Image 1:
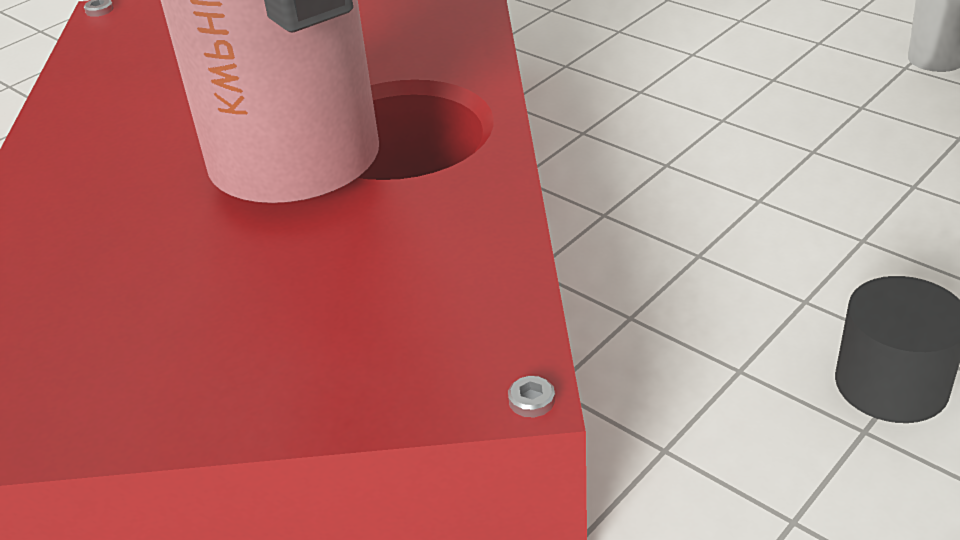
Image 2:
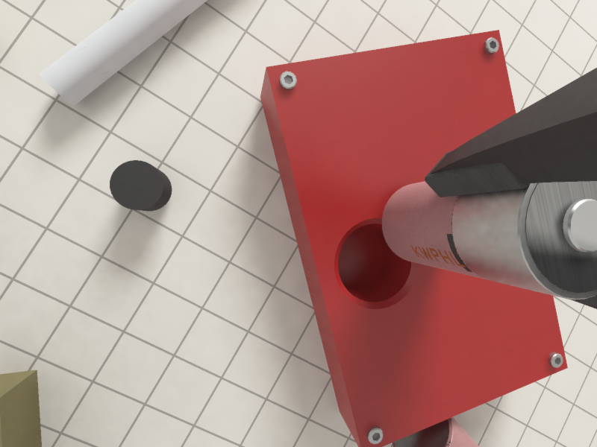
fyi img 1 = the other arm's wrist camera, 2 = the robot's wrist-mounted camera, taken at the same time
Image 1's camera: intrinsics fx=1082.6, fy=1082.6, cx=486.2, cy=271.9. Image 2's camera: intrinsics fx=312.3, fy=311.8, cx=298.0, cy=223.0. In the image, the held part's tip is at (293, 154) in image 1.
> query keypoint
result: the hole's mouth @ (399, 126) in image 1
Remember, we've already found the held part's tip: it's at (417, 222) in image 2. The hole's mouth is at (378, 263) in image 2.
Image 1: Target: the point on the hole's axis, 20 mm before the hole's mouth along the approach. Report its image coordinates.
(383, 10)

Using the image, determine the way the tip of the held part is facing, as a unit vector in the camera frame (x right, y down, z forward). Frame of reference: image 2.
[-0.20, -0.01, 0.98]

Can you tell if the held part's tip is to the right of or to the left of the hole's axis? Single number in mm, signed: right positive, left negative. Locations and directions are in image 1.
-16.8

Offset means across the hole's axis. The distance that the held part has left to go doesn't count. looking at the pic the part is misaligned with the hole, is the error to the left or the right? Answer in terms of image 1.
to the left

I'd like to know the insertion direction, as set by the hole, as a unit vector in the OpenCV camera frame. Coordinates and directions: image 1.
[0.07, 0.77, 0.63]

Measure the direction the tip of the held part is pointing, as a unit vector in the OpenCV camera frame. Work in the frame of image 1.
[0.07, 0.77, 0.63]

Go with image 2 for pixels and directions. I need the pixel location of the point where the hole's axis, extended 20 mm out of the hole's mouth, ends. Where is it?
(411, 273)

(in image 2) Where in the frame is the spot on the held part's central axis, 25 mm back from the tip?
(474, 223)

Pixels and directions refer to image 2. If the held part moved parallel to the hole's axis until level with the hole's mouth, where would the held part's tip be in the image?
(413, 222)

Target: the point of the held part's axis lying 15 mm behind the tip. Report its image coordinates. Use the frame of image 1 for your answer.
(275, 65)

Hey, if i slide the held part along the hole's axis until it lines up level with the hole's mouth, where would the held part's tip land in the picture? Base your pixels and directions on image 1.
(297, 169)

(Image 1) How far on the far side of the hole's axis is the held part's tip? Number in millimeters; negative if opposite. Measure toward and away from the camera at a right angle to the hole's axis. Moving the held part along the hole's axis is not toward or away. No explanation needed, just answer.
-7.9

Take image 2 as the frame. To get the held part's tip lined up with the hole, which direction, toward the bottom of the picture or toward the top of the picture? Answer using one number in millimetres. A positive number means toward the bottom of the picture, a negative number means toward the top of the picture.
+15.2

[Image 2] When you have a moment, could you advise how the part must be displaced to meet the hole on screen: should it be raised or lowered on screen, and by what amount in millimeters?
Lowered, 15.2 mm

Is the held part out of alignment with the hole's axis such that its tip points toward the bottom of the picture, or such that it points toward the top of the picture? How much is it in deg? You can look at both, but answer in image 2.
0°
